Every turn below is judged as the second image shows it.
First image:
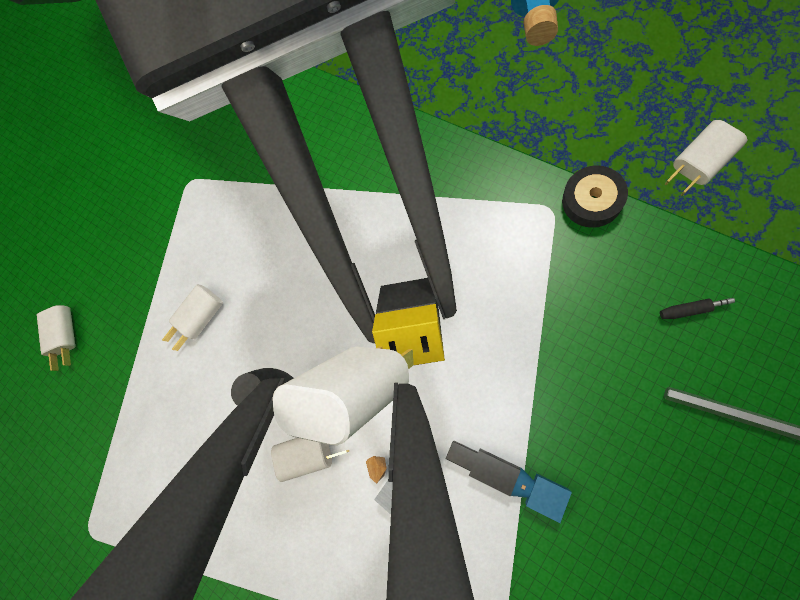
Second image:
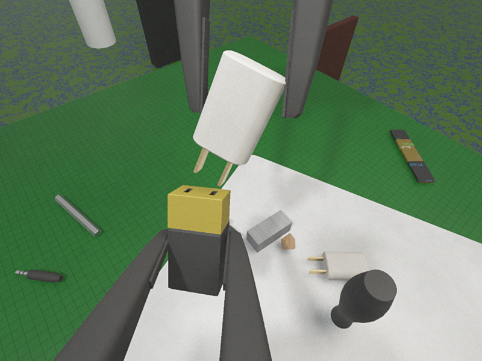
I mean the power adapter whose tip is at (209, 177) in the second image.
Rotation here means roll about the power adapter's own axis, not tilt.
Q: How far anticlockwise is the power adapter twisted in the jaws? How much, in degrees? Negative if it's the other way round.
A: +6

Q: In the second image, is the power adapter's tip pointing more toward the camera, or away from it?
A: Away

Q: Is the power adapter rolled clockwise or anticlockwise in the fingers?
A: Anticlockwise
